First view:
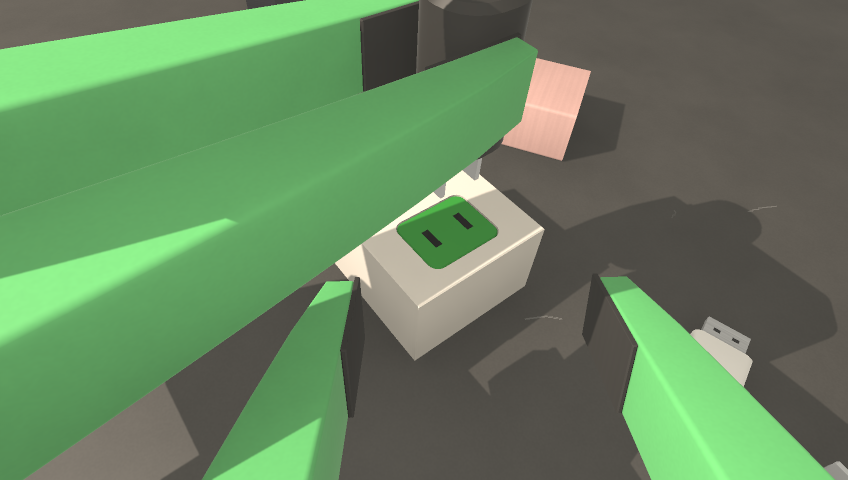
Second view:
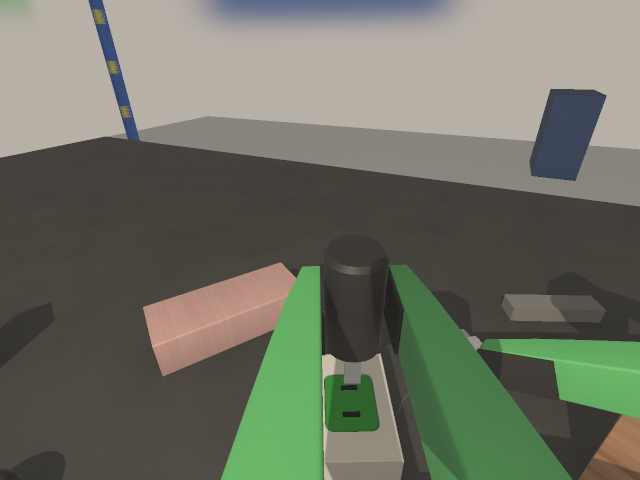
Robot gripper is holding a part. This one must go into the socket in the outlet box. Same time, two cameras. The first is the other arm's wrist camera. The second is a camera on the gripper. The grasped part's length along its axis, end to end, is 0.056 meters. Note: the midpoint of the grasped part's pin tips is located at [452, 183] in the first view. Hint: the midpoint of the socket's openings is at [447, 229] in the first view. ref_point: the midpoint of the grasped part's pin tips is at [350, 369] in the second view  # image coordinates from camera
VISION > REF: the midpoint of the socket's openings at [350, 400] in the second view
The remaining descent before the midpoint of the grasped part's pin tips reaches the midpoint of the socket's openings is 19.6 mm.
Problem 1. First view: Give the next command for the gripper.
It's lined up and straight, so slide it straight in.
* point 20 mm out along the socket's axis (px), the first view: [453, 183]
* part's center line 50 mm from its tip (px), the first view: [474, 10]
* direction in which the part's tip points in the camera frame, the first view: [-0.05, 0.65, 0.76]
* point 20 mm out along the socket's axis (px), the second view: [351, 368]
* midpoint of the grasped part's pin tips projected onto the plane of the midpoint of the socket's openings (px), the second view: [349, 400]
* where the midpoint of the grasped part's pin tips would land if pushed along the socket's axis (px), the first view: [446, 228]
